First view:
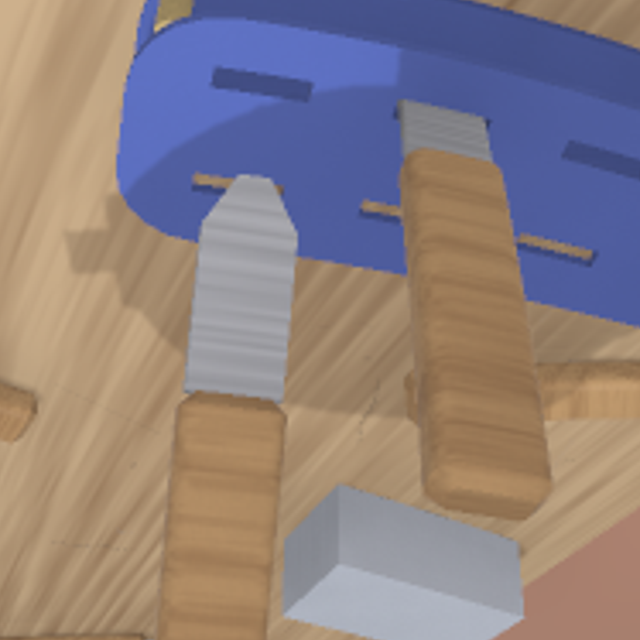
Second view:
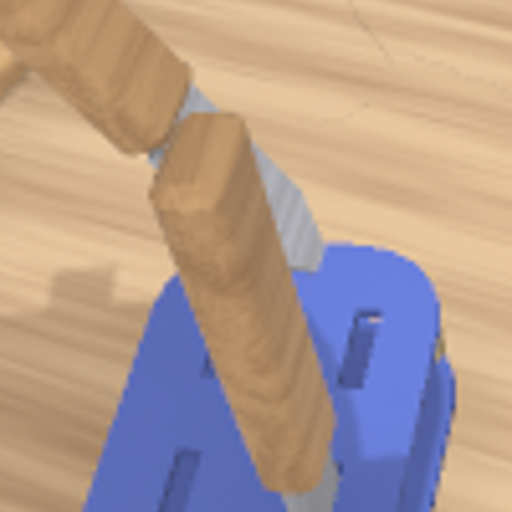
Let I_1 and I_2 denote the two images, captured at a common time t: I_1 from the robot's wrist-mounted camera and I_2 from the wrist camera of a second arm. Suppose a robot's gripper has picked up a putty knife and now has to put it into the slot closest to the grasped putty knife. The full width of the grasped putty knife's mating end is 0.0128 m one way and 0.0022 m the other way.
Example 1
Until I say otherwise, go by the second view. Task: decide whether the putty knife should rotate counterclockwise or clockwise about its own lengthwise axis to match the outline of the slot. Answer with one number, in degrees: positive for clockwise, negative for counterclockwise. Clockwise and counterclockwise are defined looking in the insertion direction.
-3
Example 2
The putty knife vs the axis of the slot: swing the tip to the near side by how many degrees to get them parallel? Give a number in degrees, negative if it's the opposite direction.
-12
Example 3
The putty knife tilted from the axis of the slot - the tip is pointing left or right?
right
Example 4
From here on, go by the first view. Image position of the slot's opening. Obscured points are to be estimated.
(261,84)
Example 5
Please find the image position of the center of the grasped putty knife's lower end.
(254,177)
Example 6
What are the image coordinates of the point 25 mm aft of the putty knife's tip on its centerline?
(237,350)
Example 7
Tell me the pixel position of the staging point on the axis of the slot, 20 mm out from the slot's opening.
(258,164)
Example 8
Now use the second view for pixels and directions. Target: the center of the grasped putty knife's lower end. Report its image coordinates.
(318,260)
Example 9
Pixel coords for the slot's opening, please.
(359,348)
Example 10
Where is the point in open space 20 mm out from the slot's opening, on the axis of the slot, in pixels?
(335,261)
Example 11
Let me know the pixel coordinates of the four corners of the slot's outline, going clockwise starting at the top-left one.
(356,308), (382,310), (362,389), (335,387)
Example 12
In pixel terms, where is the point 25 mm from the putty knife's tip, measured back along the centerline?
(200,150)
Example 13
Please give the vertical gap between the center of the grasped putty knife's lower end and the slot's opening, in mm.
19.9
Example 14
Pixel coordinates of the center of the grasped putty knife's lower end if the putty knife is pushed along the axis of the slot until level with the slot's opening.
(343,346)
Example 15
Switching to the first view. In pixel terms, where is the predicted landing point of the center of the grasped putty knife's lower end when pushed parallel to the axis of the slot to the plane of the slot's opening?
(258,97)
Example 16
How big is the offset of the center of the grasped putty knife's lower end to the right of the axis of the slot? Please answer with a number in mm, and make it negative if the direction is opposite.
-0.4
